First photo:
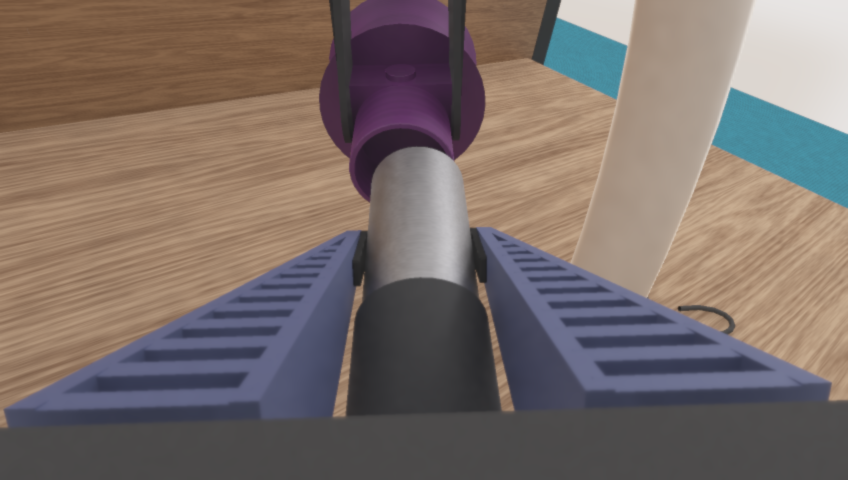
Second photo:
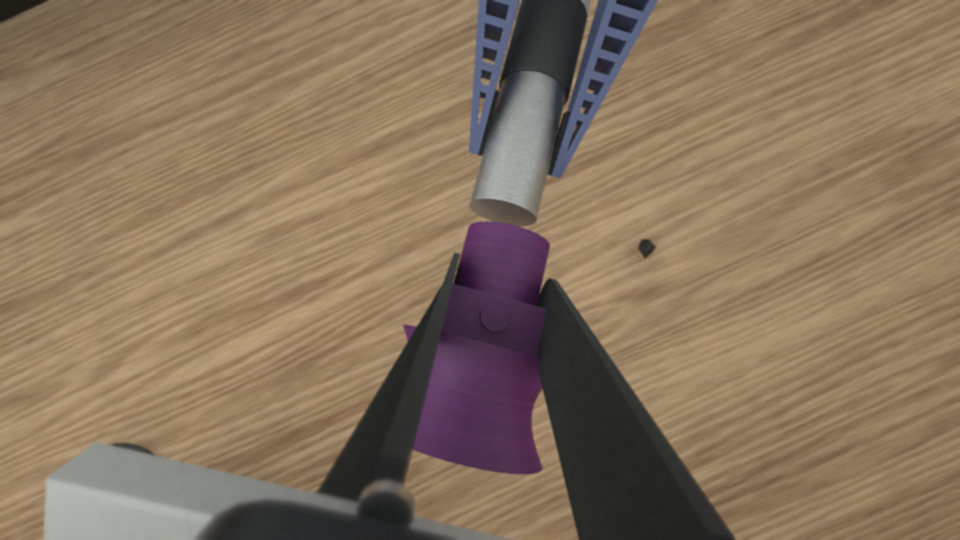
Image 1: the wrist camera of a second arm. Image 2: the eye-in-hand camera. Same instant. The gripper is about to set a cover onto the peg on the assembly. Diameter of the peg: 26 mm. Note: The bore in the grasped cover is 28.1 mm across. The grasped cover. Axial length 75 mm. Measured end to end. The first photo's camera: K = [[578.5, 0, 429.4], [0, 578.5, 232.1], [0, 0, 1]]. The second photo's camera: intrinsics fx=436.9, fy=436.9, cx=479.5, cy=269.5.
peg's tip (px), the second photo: [502, 213]
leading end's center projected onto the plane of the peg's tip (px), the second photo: [514, 216]
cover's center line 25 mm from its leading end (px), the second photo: [493, 301]
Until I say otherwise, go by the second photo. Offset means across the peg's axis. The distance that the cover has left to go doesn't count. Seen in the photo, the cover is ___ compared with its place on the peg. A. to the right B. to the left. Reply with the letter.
A
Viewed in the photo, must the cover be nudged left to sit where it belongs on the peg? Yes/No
Yes
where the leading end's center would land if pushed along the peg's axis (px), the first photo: [401, 186]
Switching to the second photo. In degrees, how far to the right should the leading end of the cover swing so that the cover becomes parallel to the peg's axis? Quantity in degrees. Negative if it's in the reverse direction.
0.0
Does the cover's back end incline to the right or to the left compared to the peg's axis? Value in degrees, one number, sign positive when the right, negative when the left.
0.0
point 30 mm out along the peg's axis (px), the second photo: [483, 289]
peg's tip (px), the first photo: [417, 186]
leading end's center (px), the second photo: [509, 237]
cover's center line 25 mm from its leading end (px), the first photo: [402, 129]
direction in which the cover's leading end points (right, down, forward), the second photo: [0.24, -0.95, 0.19]
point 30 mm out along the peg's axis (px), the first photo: [416, 134]
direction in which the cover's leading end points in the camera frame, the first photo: [0.03, 0.63, -0.78]
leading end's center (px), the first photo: [402, 170]
